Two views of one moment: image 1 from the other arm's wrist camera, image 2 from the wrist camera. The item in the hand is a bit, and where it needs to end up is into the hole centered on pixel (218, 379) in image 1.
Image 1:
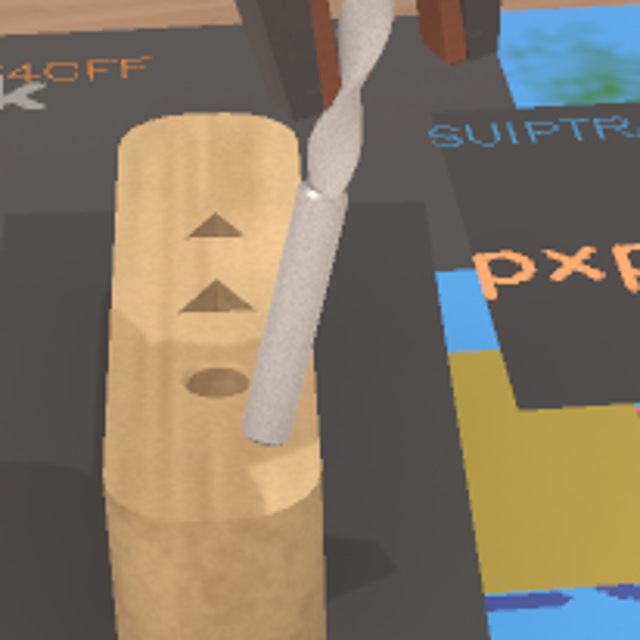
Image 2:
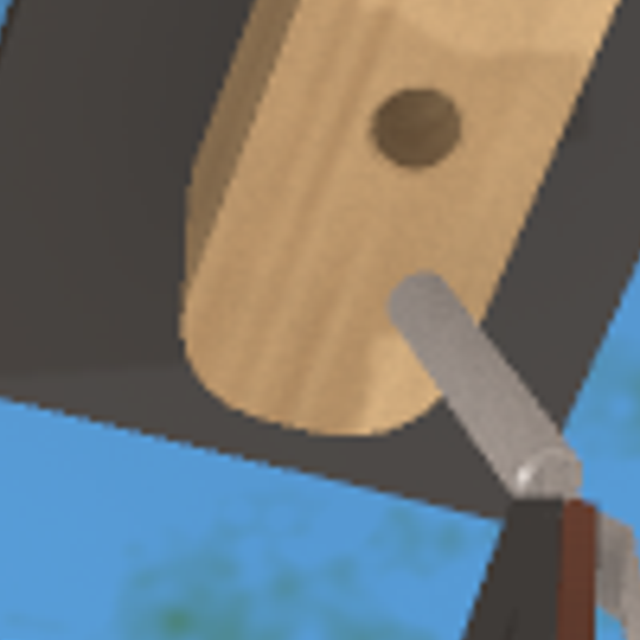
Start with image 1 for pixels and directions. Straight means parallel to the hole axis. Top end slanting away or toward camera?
away
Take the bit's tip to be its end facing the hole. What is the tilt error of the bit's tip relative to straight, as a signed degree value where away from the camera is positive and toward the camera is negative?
-6°
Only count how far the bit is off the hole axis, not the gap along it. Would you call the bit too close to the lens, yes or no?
Yes
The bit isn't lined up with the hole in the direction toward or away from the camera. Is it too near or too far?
Too near
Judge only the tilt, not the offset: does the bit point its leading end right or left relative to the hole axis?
Left
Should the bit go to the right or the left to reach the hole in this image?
The left
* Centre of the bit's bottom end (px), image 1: [264, 436]
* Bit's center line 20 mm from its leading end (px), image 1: [304, 269]
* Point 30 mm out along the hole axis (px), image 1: [204, 133]
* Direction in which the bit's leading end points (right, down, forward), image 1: [-0.25, 0.82, 0.52]
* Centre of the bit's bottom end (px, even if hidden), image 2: [416, 298]
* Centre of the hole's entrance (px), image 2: [417, 132]
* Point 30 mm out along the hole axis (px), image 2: [445, 323]
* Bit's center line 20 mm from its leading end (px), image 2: [505, 421]
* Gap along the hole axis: 0.7 mm
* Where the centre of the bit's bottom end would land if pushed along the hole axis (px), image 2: [416, 294]
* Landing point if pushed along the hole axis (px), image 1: [264, 442]
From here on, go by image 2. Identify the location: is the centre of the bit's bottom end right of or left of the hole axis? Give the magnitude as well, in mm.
1.9 mm left
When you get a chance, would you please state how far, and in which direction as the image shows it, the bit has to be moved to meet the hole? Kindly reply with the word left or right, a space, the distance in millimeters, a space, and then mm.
right 1.9 mm
